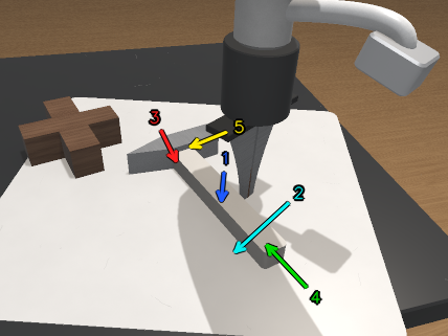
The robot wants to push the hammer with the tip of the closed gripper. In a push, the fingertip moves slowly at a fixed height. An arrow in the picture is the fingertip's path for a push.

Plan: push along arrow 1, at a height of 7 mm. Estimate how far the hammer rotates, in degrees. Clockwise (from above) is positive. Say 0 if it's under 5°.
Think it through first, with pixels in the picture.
The push goes from [224, 173] to [221, 200].
In the picture, it goes mostly down.
The center of mass is at [184, 153].
The push's line passes right of the center of mass.
Pushing down, right of the center of mass, turns it clockwise.
Answer: 13
